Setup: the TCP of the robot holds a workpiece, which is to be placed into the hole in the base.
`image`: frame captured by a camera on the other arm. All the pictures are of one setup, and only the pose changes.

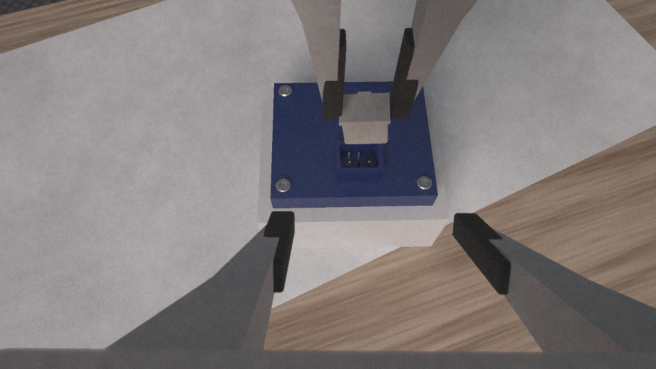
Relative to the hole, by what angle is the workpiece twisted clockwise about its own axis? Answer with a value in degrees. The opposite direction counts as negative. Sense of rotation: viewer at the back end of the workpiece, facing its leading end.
+3
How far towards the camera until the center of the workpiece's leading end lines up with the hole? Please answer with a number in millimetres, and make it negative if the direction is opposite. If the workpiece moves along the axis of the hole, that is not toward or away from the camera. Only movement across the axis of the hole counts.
-5.2
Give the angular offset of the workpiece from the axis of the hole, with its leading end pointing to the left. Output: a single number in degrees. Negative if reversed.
-7
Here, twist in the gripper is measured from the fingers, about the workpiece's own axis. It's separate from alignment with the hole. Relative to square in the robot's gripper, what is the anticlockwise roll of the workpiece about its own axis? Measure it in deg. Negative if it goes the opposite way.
-3
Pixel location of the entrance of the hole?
(359, 155)

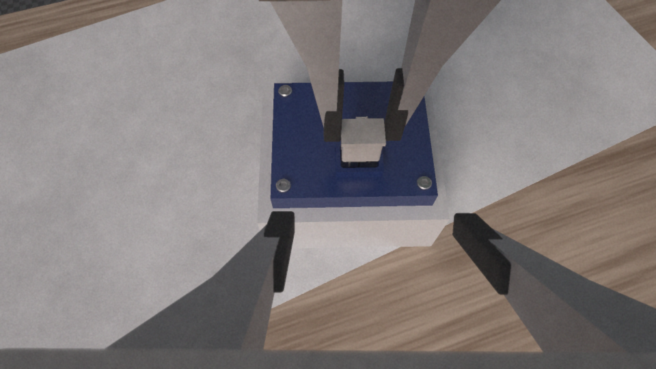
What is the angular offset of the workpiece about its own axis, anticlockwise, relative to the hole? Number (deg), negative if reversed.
0
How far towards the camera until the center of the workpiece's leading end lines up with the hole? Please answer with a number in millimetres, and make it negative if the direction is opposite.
0.0
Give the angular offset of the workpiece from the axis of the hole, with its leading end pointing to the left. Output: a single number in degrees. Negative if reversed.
0
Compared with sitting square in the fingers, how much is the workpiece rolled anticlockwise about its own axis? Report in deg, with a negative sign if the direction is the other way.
0
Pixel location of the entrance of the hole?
(359, 155)

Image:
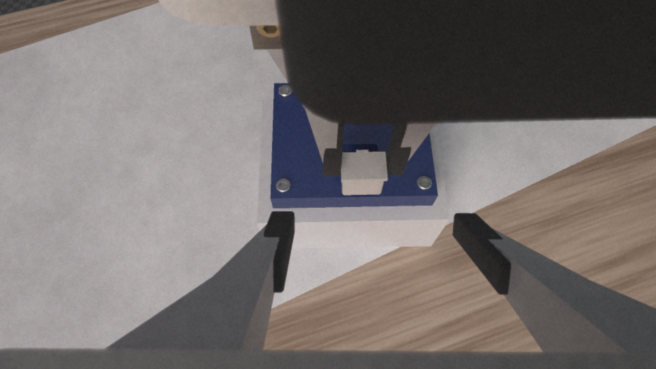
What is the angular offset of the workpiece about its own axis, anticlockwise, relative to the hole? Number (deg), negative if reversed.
0
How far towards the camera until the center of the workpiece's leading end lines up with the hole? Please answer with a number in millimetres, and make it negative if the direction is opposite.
-15.0
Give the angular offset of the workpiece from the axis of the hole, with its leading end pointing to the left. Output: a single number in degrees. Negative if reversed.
0
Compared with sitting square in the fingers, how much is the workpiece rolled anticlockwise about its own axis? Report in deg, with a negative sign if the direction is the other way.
0
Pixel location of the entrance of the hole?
(359, 155)

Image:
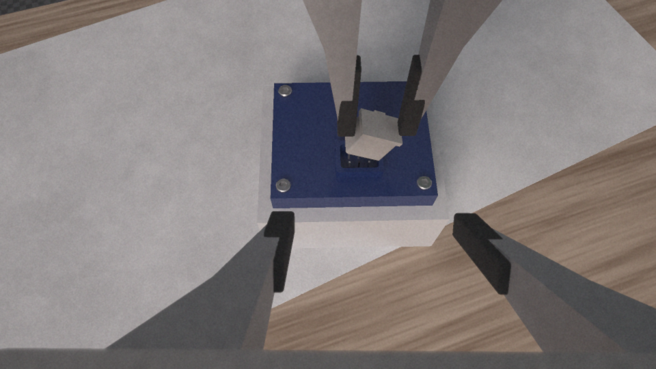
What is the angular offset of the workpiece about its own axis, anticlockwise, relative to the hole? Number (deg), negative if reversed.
0
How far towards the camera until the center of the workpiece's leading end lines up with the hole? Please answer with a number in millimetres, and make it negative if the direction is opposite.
-2.2
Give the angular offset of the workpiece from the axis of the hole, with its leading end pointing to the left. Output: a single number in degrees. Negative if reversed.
+24
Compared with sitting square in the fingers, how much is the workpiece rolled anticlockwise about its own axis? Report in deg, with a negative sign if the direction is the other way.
0
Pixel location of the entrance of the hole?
(359, 155)

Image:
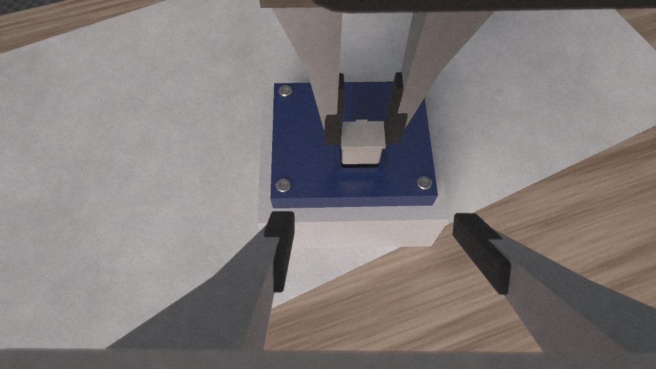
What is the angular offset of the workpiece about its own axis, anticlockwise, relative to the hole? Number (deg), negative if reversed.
0
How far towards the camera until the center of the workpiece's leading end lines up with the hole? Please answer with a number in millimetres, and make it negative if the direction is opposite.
0.0
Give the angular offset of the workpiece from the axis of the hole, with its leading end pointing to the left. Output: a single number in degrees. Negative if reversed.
0
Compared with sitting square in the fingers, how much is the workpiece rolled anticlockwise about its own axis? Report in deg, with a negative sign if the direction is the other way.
0
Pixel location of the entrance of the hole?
(359, 155)

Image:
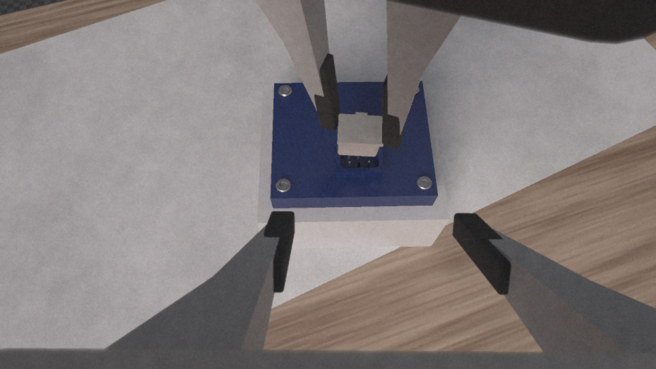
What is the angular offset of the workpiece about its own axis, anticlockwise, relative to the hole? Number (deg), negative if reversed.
-4
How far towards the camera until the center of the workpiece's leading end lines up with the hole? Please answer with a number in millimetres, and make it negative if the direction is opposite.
-0.9
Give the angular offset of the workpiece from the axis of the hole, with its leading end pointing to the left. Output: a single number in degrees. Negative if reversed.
+3
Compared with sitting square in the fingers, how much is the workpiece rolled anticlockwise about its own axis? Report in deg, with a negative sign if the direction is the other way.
+18
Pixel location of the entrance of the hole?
(359, 155)

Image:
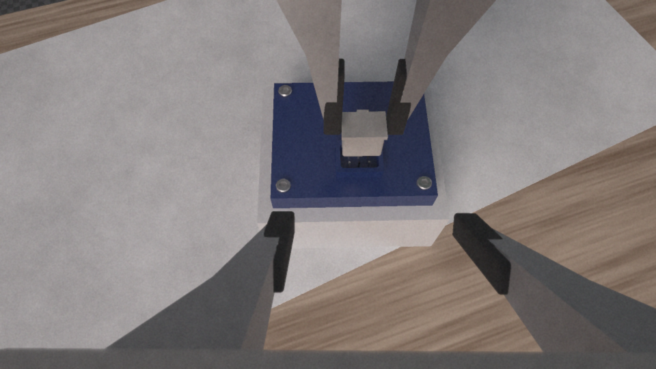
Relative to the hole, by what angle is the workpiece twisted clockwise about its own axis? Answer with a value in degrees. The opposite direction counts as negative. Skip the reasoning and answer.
0
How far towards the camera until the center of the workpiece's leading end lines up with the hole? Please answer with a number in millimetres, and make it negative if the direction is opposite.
-0.3
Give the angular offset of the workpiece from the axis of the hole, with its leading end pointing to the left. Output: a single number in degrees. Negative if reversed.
0
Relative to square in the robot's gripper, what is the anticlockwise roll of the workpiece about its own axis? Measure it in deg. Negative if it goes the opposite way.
+1
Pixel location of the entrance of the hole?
(359, 155)

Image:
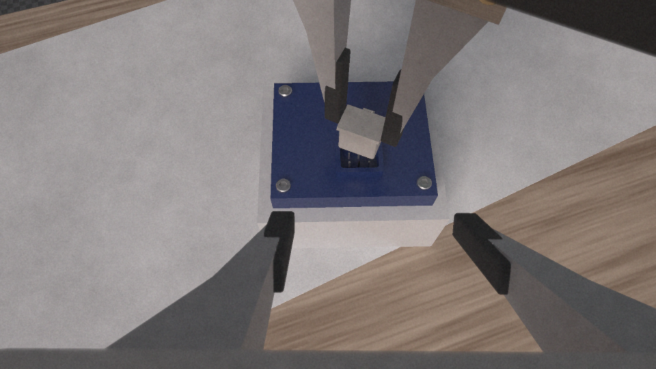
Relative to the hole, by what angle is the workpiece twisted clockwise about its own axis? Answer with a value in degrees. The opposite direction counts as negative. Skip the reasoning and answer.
+24
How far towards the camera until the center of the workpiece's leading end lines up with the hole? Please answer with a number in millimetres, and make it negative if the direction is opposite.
+1.7
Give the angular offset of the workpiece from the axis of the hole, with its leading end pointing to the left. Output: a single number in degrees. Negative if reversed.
0
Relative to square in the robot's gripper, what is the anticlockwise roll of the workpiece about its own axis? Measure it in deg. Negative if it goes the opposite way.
+3
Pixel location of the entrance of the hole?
(359, 155)
